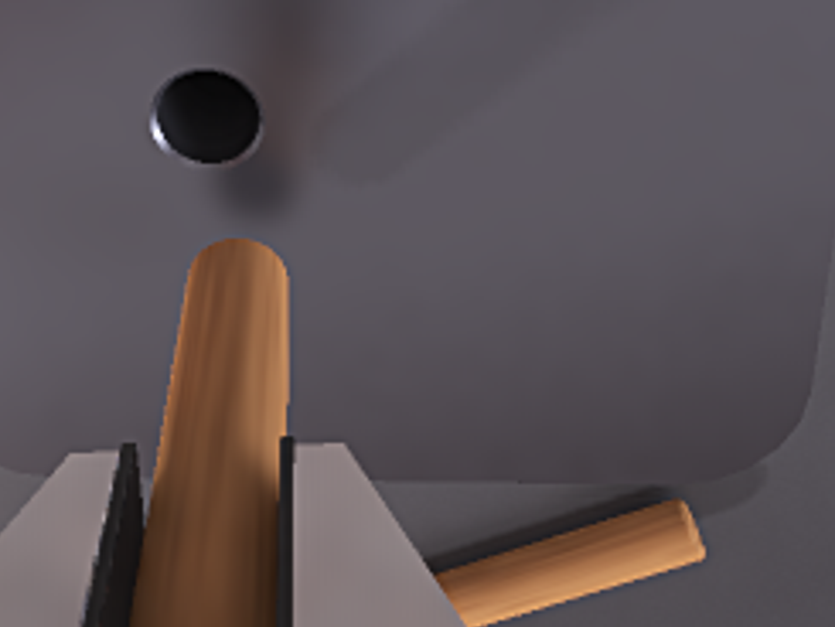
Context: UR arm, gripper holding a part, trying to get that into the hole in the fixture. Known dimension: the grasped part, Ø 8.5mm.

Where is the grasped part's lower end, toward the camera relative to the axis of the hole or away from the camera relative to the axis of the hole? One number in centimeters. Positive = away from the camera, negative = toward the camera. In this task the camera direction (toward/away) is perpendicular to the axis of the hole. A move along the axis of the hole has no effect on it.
1.04
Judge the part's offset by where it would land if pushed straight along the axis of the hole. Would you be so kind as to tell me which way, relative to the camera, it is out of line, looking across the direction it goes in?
Away from the camera
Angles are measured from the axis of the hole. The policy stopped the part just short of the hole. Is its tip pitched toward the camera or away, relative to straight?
Its tip is pitched away from the camera.
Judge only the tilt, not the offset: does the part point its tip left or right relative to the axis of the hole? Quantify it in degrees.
left, 2°
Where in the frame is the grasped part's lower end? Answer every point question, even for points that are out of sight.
[238, 279]
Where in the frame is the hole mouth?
[207, 120]
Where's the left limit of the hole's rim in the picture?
[156, 109]
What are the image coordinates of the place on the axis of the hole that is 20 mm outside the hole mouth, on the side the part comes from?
[173, 249]
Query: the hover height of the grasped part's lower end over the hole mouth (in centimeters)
0.73 cm
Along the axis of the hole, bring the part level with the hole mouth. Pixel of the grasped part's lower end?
[246, 231]
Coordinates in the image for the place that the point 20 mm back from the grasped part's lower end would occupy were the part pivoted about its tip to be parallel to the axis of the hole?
[209, 449]
